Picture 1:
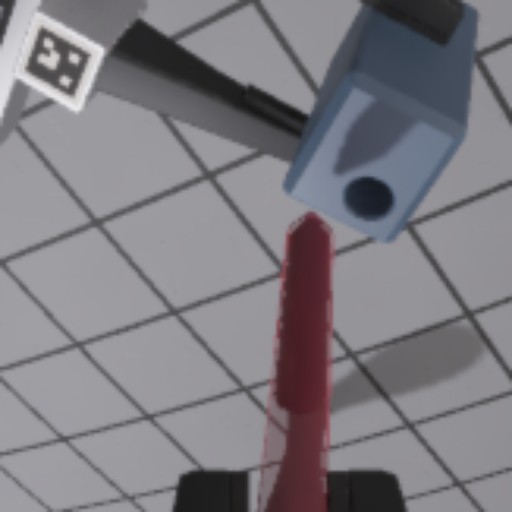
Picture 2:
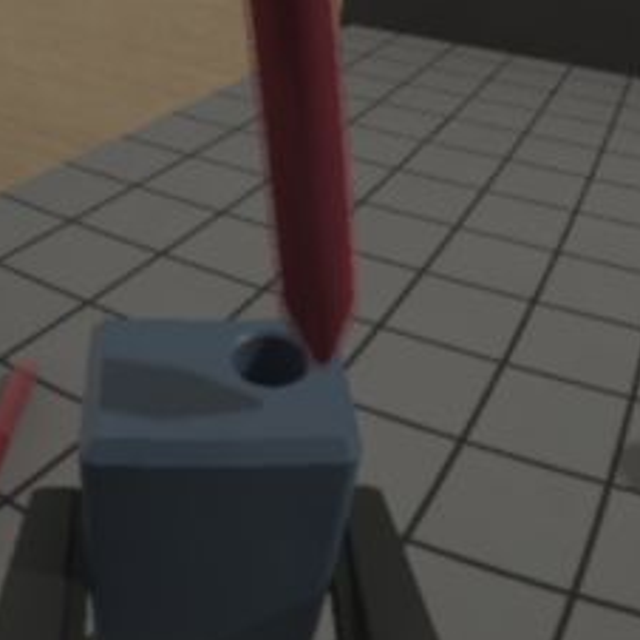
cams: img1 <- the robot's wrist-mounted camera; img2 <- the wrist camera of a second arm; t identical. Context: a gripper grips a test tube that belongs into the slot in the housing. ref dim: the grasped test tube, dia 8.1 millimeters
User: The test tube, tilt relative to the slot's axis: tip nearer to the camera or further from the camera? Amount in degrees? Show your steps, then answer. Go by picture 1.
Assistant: Tip at (311, 215)
50 mm back along its center line: (299, 408)
If it were straight, that would be at (237, 427)
The difference has a component of 30.9 px nearer to the camera
At about 4.79 px/mm, that's 30.9 / 4.79 = 6.5 mm
Its back end leans asin(6.5 / 50) = 7° that way, so its tip points further from the camera
Final answer: further, 7°

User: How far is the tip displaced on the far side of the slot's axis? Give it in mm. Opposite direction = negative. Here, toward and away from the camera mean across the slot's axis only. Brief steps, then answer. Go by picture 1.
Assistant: Picture 1: tip at (311, 215), slot at (368, 198)
Picture 2: tip at (323, 364), slot at (270, 357)
Let g be the gap along the axis, d the offset away from picture 1's camera, and s the offset to the right in picture 1
s ≈ -8.8 mm
In picture 1 it looks 5.3 mm out along the axis: 0.59 g + 0.81 d + 0.03 s = 5.3
In picture 2 it looks 5.5 mm across the axis (right is positive): 0.92 d - 0.38 s = 5.5
Solving: g = 6.2 mm, d = 2.3 mm
Final answer: +2.3

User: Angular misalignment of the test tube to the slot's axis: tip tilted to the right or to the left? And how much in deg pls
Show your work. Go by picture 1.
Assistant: Tip at (311, 215)
50 mm back along its center line: (299, 408)
If it were straight, that would be at (237, 427)
The difference has a component of 52.6 px to the right
At about 7.52 px/mm, that's 52.6 / 7.52 = 7.0 mm
Its back end leans asin(7.0 / 50) = 8° that way, so its tip points to the left
Final answer: left, 8°
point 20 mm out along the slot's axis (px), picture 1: (350, 269)
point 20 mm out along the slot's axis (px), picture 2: (285, 211)
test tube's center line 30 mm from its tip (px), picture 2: (299, 91)
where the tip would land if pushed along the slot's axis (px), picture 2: (316, 407)
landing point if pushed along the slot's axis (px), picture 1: (318, 195)

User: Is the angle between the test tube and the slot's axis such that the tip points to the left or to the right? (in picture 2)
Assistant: right

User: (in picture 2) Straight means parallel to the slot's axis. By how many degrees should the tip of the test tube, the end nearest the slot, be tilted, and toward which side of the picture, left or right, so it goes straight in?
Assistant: 10° to the left
